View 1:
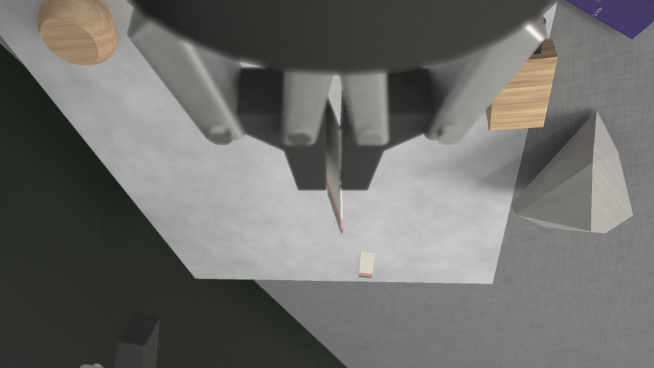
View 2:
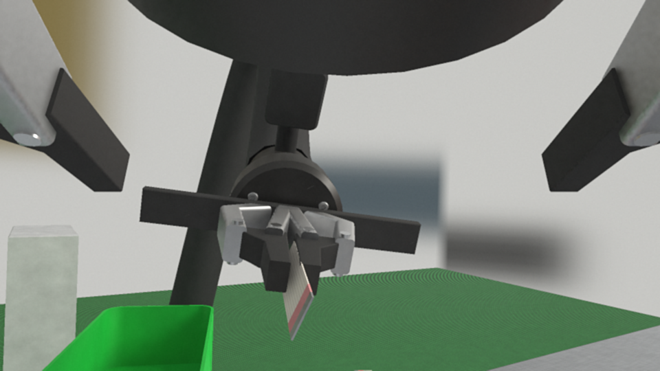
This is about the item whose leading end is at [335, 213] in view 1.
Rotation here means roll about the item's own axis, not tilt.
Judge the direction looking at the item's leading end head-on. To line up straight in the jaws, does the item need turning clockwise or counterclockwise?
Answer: counterclockwise
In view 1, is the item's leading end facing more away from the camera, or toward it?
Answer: away
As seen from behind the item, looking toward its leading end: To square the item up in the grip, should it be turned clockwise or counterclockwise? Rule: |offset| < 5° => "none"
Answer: clockwise
